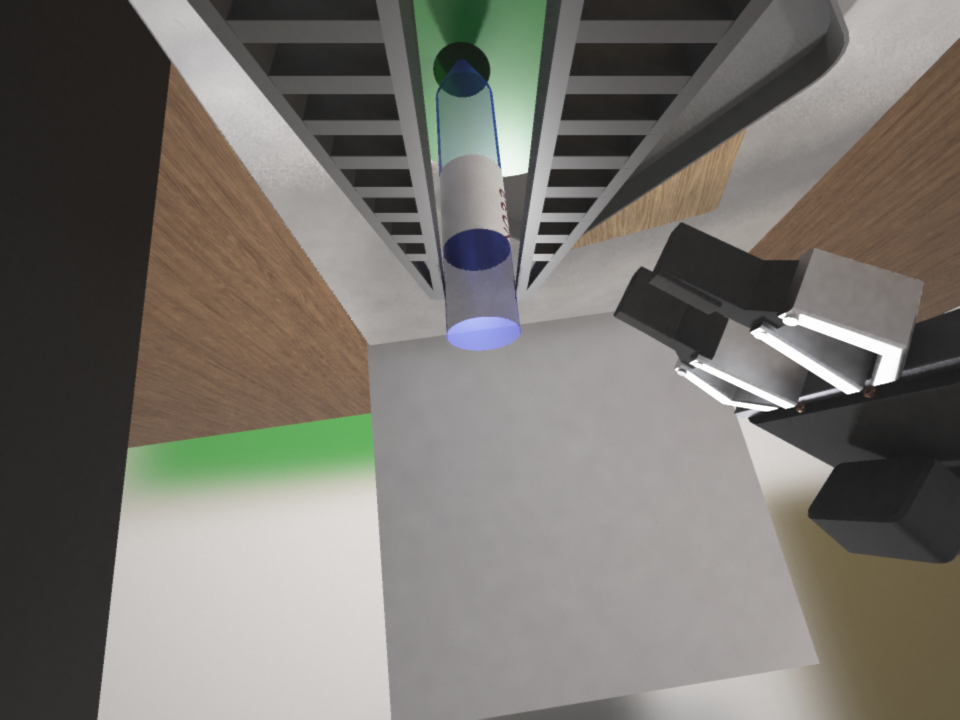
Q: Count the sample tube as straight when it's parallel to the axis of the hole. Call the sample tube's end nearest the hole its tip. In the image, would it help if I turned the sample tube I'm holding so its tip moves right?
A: Yes

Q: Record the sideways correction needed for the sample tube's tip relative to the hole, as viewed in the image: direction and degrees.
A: Right, 4°

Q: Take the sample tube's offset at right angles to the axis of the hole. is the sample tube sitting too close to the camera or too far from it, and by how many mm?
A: too close to the camera, 3 mm

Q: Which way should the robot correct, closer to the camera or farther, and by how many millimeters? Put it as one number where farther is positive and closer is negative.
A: +3 mm

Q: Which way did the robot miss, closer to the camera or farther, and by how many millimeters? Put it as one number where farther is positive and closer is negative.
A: -3 mm
